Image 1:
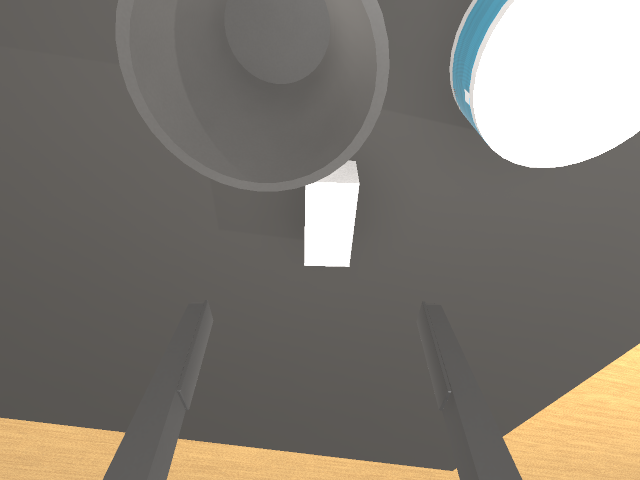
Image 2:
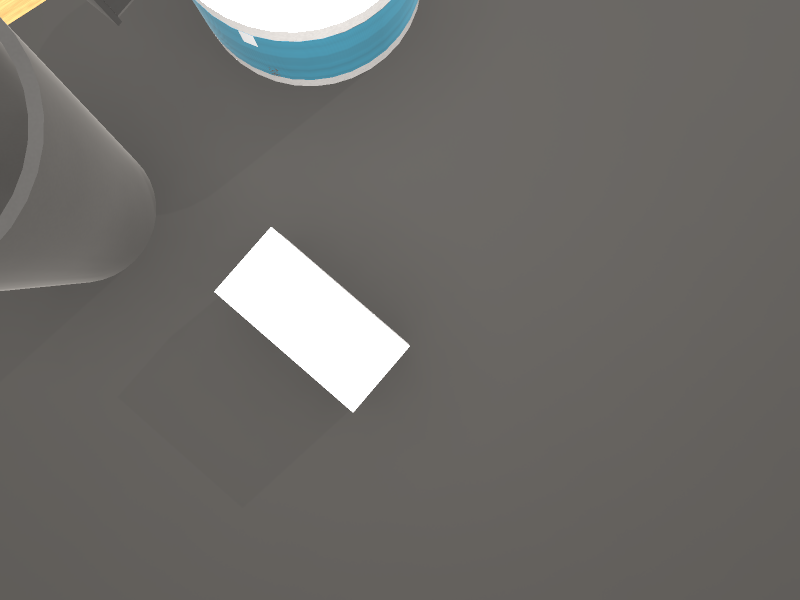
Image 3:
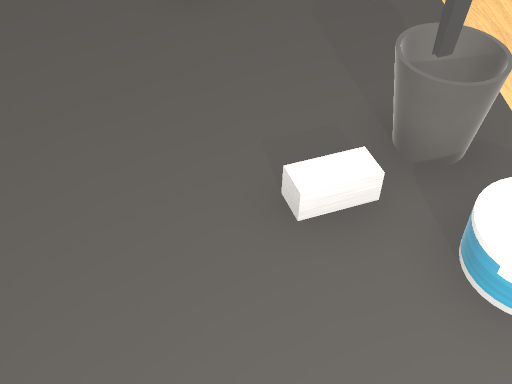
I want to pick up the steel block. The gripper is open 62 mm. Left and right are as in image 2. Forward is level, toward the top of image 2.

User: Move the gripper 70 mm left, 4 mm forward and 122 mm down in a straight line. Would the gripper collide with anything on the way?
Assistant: Yes.
